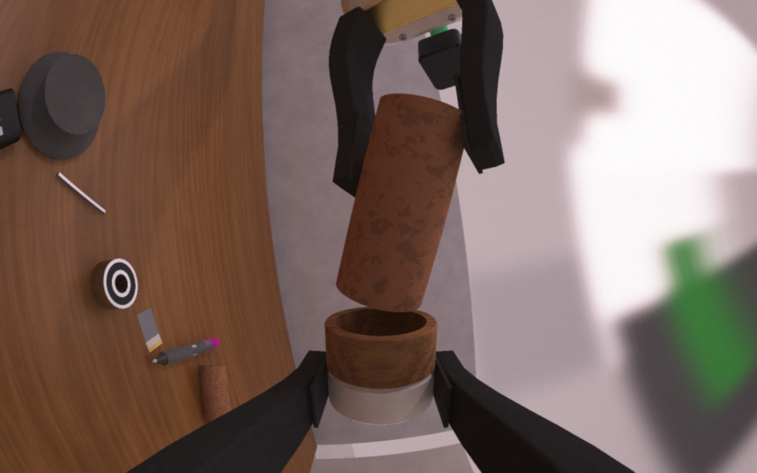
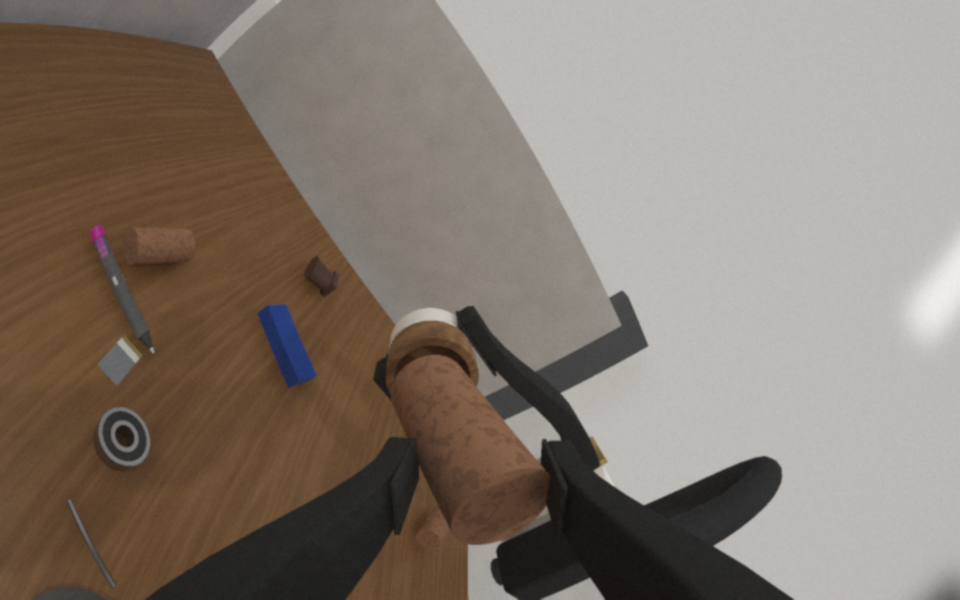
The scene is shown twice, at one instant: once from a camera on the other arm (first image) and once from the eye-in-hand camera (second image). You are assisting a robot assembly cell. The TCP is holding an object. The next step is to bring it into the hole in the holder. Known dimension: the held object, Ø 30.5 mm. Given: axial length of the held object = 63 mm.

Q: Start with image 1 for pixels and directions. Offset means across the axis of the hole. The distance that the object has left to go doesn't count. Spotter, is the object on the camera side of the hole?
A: No
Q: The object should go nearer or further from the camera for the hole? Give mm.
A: Nearer, 2.1 mm.
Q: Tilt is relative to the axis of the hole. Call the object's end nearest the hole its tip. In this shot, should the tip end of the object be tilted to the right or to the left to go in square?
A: It should be tilted to the right.
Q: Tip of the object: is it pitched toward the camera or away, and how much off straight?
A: Away, 9°
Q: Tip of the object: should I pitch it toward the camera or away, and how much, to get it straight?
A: Toward, 9°
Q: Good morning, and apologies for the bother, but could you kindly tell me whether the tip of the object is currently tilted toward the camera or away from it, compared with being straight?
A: Away
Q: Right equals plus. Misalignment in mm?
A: -0.6 mm
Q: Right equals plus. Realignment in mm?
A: 0.6 mm
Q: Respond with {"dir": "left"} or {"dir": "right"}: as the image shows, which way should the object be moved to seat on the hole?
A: {"dir": "right"}
